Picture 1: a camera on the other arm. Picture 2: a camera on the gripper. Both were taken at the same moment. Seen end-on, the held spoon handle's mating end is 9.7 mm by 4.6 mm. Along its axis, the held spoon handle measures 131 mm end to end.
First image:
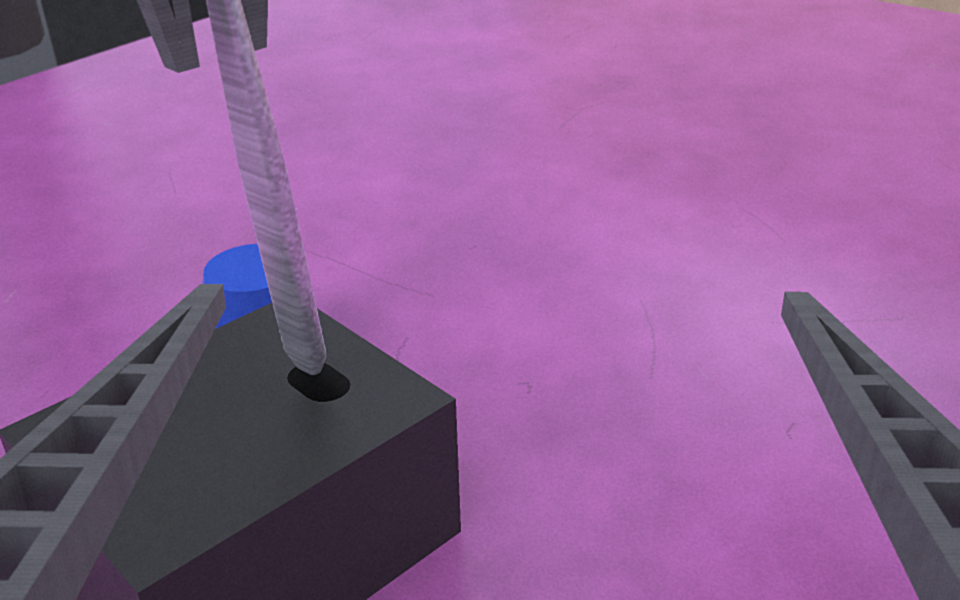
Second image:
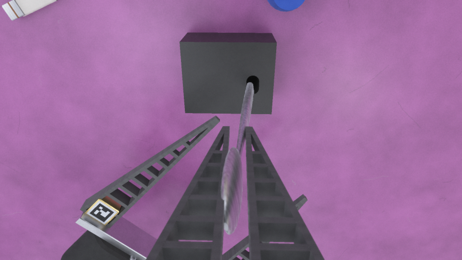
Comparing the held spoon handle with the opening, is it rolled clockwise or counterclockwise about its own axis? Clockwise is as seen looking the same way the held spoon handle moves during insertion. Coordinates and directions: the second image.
counterclockwise

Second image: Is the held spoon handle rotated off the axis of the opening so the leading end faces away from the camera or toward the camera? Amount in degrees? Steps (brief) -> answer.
Leading end at (250, 86)
50 mm back along its center line: (245, 118)
If it were straight, that would be at (253, 116)
The difference has a component of 1.2 px away from the camera
At about 1.56 px/mm, that's 1.2 / 1.56 = 0.8 mm
Its rear end leans asin(0.8 / 50) = 1° that way, so its leading end points toward the camera
Final answer: toward, 1 deg

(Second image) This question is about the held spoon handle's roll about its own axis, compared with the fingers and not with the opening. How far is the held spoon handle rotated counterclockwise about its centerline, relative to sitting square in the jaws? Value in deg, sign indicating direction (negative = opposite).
9

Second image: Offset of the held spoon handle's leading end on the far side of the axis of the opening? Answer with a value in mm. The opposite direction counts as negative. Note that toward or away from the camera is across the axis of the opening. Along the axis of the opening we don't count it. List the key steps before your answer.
The second image: leading end at (250, 86), opening at (252, 85)
The first image: leading end at (308, 367), opening at (318, 381)
Let g be the gap along the axis, d the offset away from the second image's camera, and s the offset to the right in the second image
s ≈ -1.6 mm
In the second image it looks 0.9 mm out along the axis: 0.34 g + 0.94 d + 0.01 s = 0.9
In the first image it looks 3.0 mm out along the axis: 0.8 g - 0.47 d + 0.38 s = 3.0
Solving: g = 4.2 mm, d = -0.5 mm
Final answer: -0.5

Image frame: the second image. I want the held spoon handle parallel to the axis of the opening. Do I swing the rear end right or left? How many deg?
right, 6 deg

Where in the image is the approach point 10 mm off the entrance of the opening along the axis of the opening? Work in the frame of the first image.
(313, 340)

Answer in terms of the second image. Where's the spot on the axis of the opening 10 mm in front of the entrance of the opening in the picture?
(253, 89)

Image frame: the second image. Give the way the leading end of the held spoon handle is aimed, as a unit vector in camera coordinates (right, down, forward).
[0.12, -0.49, 0.86]

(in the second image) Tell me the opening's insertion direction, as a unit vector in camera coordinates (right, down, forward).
[0.03, -0.47, 0.88]

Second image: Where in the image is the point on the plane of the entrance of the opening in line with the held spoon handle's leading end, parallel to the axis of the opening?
(250, 84)

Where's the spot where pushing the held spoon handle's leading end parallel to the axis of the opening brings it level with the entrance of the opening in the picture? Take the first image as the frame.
(311, 384)
